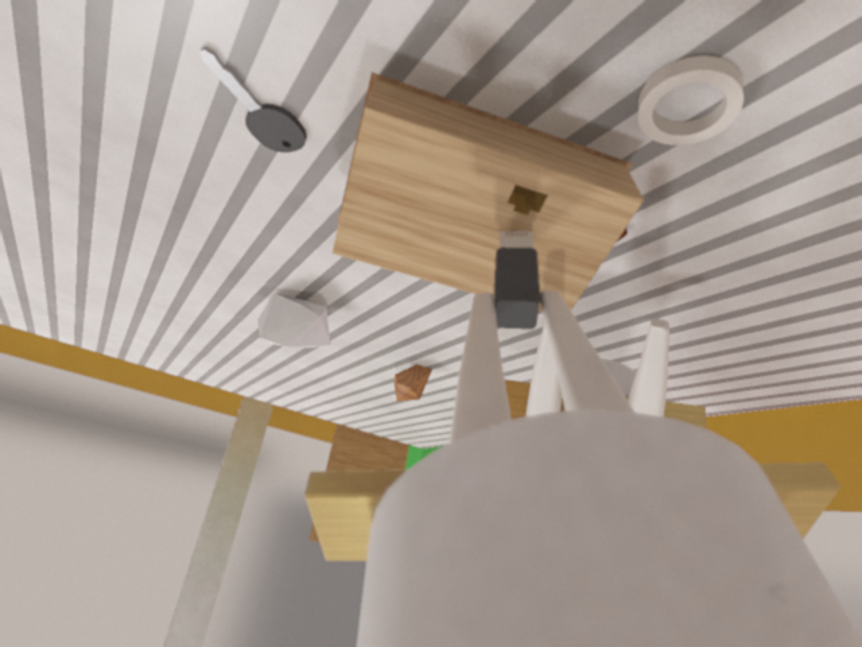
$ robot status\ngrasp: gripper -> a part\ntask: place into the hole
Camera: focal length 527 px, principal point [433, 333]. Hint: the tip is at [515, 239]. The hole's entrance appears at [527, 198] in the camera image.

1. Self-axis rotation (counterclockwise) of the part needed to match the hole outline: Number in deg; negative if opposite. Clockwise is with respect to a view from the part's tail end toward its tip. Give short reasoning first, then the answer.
Across its tip, its midline runs from [499, 238] to [532, 239]
Matched to the hole, that would run from [500, 233] to [530, 244]
So it's rolled about 21° counterclockwise
Final answer: -21
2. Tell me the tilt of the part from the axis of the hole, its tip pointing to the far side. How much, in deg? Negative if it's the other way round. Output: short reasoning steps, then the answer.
Tip at [515, 239]
30 mm back along its center line: [516, 286]
If it were straight, that would be at [523, 289]
The difference has a component of 4.4 px to the near side
At about 2.48 px/mm, that's 4.4 / 2.48 = 1.8 mm
Its tail end leans asin(1.8 / 30) = 3° that way, so its tip points to the far side
Final answer: 3
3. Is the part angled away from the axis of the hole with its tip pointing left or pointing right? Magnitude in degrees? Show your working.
Tip at [515, 239]
30 mm back along its center line: [516, 286]
If it were straight, that would be at [523, 289]
The difference has a component of 6.4 px left
At about 3.18 px/mm, that's 6.4 / 3.18 = 2.0 mm
Its tail end leans asin(2.0 / 30) = 4° that way, so its tip points right
Final answer: right, 4°
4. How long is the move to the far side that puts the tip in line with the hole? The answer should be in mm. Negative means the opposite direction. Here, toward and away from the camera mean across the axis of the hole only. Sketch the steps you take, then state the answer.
Tip at [515, 239], hole at [527, 198]
Gap along the axis ≈ 2.3 mm
Pushed straight in, it lands at [515, 235]
Its miss has a component of 33.4 px to the far side
Scale that way ≈ 2.46 px/mm
Offset = 33.4 / 2.46 = 13.6 mm
Final answer: -13.6
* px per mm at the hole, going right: 3.0
